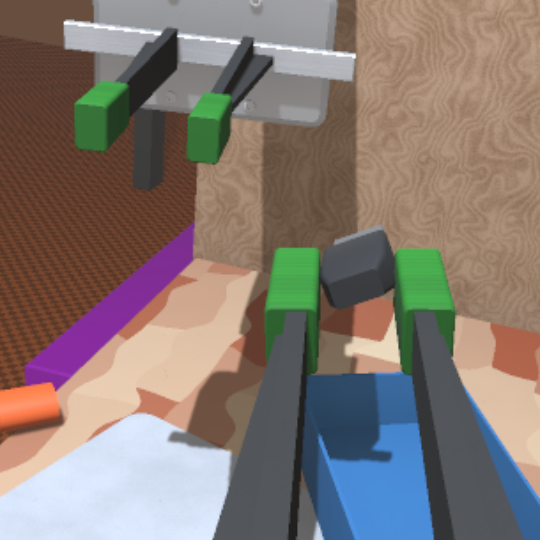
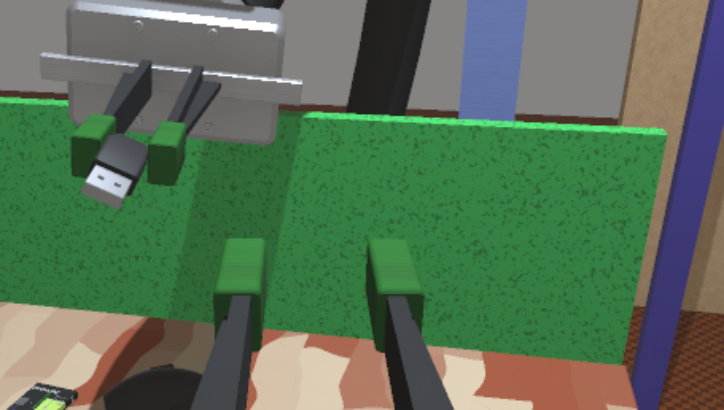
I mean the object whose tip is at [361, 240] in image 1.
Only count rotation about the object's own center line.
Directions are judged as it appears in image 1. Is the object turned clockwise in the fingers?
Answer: no
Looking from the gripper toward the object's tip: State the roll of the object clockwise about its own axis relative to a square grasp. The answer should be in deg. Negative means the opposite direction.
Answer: -20
